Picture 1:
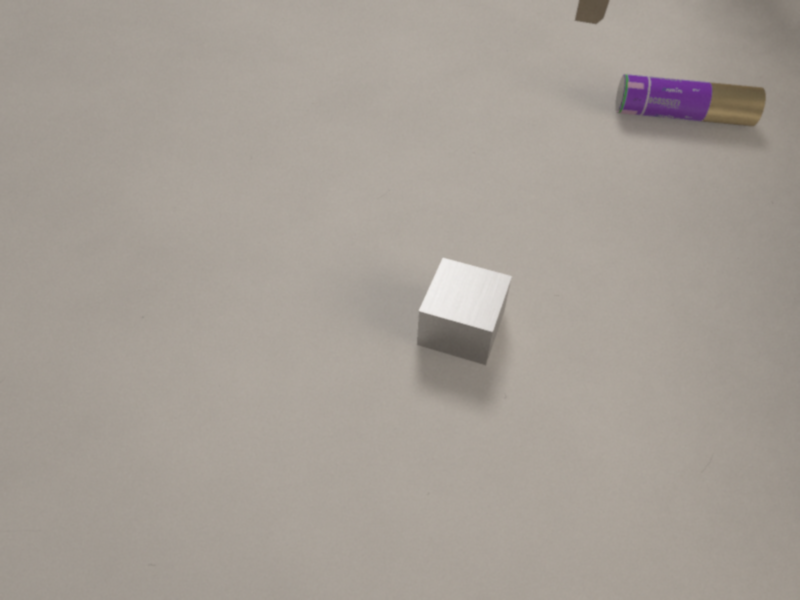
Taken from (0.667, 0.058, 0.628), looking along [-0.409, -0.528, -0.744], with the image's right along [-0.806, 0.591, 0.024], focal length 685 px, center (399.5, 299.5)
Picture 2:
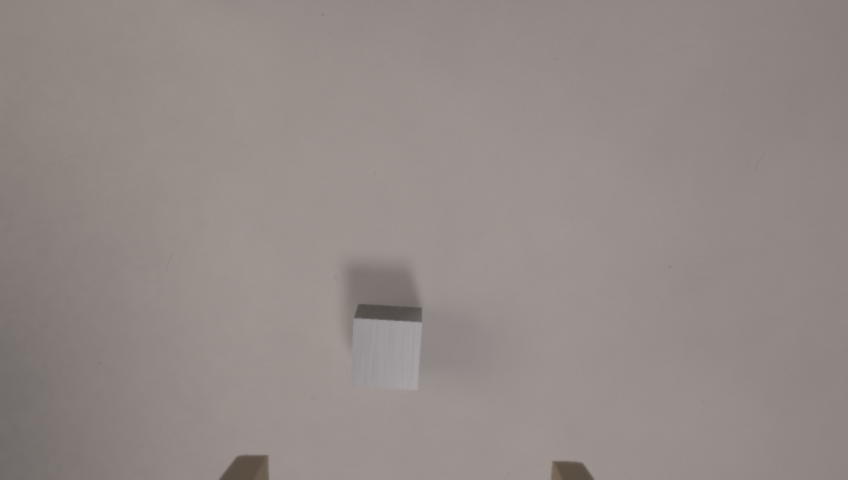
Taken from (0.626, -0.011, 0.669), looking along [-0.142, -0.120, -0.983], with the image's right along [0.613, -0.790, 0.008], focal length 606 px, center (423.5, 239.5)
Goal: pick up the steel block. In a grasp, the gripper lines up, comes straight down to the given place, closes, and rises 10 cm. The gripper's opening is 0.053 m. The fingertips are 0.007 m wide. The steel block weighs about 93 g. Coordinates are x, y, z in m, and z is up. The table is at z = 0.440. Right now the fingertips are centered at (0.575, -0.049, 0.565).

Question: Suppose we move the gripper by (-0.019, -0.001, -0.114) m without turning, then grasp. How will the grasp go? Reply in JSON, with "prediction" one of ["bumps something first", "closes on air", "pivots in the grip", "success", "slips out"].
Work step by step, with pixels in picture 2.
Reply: Open fingertips: (316, 337) and (457, 340)
Their height above the table: 0.011 m
Way in: clear.
The fingers overlap it by 0.007 m from their tips.
Width at the pads: 0.024 m
Once gripped, the pads press on it head-on.
Weight: about 93 g
Center of mass: (387, 345), 0.004 m horizontally from the middle of where it's gripped
The pads can hold that.
Answer: {"prediction": "success"}
